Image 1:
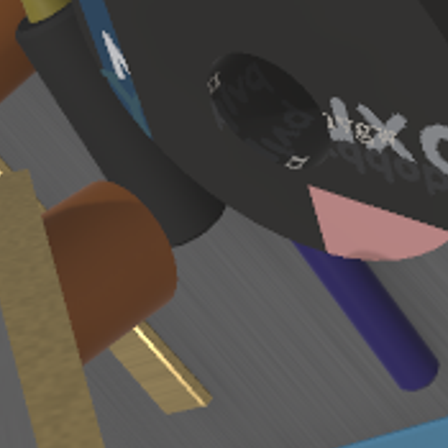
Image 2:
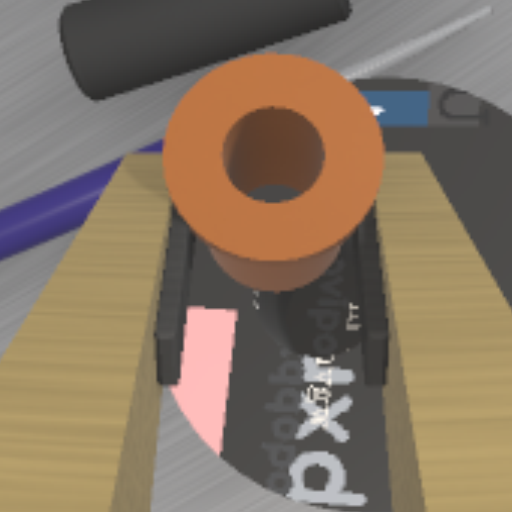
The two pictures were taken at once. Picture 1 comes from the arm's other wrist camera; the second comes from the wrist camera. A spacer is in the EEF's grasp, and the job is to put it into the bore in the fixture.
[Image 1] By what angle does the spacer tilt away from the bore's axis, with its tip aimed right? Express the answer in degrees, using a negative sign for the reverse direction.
10
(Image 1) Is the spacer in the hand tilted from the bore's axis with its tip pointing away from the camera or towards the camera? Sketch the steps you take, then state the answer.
If it were straight, the spacer would be seen about 65° from end-on
It's seen about 58° from end-on
Its tail end leans 65 - 58 = 7° towards the camera, so its tip points away from the camera
Answer: away
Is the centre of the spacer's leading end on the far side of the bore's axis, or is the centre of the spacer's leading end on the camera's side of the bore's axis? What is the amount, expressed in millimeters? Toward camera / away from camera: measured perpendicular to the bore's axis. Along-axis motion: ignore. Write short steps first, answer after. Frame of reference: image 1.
Image 1: tip at (125, 244), bore at (267, 111)
Image 2: tip at (274, 225), bore at (320, 291)
Let g be the gap along the axis, d the offset away from image 1's camera, and s the offset to the right in image 1
s ≈ -1.6 mm
In image 1 it looks 21.6 mm out along the axis: 0.82 g + 0.57 d = 21.6
In image 2 it looks 8.9 mm out along the axis: 0.28 g + 0.96 d + 0.01 s = 8.9
Solving: g = 24.9 mm, d = 2.0 mm
Answer: far side, 2.0 mm
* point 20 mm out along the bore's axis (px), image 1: (168, 219)
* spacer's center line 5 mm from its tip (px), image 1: (93, 266)
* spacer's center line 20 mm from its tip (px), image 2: (273, 168)
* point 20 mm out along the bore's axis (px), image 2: (285, 256)
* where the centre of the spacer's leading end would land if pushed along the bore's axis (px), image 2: (319, 273)
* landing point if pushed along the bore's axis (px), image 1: (251, 109)
